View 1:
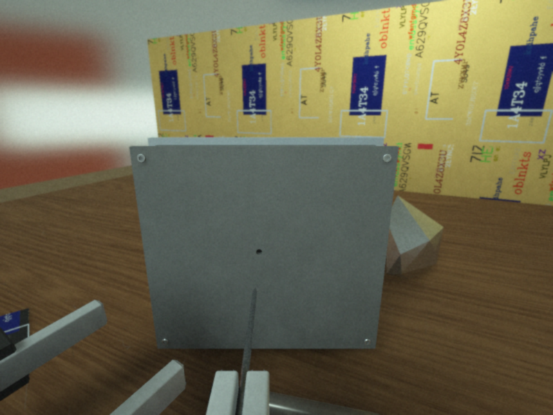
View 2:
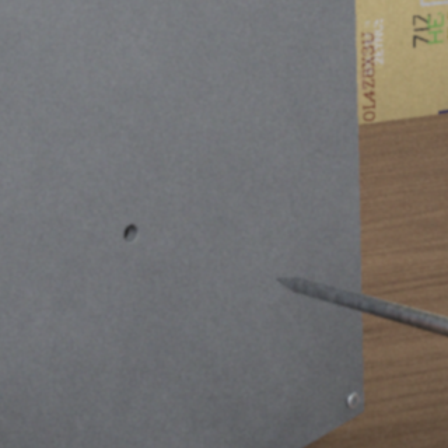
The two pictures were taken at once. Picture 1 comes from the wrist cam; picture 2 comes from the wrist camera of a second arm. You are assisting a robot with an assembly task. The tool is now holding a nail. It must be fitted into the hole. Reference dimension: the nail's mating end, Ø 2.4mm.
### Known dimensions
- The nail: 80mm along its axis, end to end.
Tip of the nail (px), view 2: (276, 279)
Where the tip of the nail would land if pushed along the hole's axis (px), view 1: (259, 253)
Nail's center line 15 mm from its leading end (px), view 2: (367, 304)
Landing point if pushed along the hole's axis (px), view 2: (131, 238)
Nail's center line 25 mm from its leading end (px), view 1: (250, 326)
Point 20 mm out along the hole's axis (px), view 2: (208, 254)
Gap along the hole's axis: 34.0 mm
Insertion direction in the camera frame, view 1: [0.00, -0.30, 0.95]
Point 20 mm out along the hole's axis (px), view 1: (257, 270)
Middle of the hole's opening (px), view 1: (259, 252)
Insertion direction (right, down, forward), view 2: [-0.55, -0.12, 0.83]
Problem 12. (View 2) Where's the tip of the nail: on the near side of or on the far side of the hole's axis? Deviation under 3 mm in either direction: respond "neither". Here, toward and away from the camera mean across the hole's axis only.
neither
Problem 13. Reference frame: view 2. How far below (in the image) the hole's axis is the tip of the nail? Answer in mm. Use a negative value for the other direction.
0.8
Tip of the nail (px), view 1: (255, 288)
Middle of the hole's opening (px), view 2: (131, 233)
